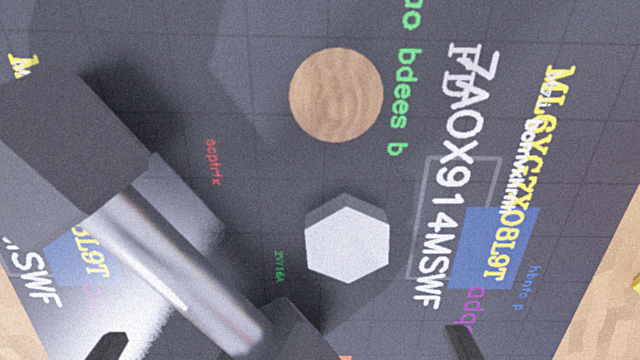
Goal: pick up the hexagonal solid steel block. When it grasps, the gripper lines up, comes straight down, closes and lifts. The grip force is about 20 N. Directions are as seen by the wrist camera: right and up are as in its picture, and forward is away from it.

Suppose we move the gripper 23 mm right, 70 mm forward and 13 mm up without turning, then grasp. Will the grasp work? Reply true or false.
true

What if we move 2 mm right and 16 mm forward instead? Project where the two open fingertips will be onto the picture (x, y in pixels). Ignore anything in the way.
[161, 312] and [430, 307]

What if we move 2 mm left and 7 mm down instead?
[122, 357] and [436, 351]
